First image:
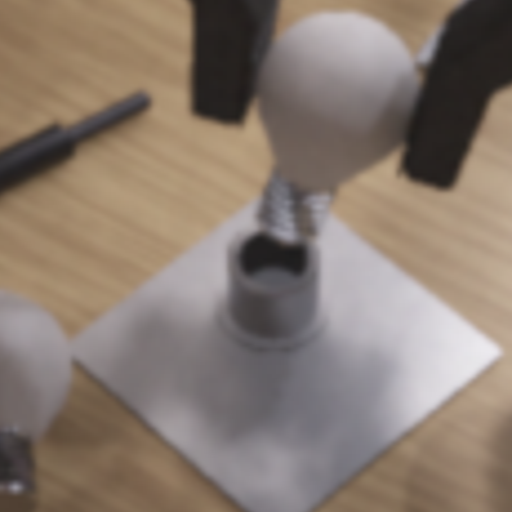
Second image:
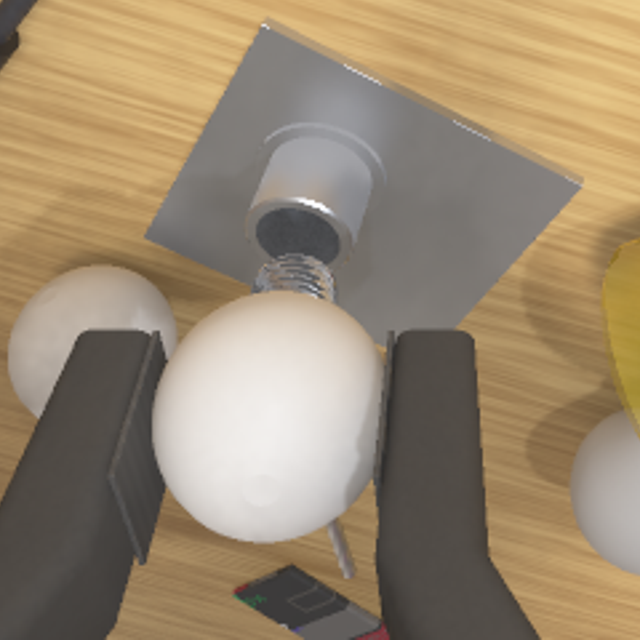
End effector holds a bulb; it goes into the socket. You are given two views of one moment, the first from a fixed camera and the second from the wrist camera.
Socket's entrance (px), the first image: [273, 256]
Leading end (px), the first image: [286, 225]
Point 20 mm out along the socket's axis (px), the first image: [273, 184]
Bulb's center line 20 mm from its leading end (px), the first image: [323, 131]
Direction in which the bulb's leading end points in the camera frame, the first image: [-0.27, 0.78, 0.57]
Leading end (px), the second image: [295, 291]
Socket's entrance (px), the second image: [298, 239]
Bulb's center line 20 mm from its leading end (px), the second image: [281, 374]
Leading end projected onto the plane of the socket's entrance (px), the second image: [312, 239]
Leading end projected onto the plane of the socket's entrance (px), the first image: [286, 259]

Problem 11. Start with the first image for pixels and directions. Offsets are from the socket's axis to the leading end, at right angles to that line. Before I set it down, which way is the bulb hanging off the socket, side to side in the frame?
Right

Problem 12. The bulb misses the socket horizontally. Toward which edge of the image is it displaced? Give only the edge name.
right

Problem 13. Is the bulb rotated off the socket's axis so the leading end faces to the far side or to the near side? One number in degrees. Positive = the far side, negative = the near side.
-17

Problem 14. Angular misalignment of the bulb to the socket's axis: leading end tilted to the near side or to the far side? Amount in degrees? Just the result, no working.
17° to the near side

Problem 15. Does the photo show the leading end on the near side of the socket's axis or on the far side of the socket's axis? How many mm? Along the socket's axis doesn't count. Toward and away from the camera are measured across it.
0.4 mm to the near side

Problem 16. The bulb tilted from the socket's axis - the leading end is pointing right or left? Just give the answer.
Left

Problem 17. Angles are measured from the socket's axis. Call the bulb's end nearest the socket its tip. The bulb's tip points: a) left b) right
a
